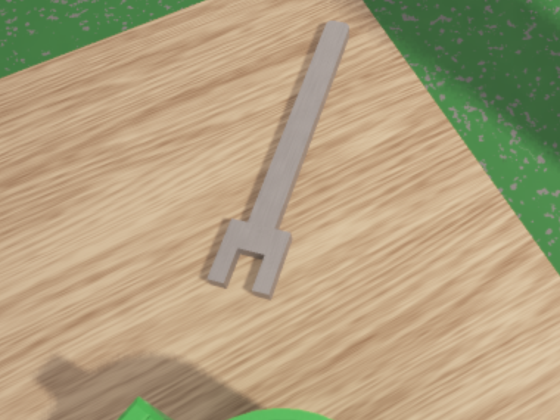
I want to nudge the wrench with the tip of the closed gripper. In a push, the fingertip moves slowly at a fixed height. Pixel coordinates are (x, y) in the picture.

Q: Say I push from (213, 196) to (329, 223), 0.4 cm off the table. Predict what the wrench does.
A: It slides, and turns counterclockwise by about 30° (seen from above).
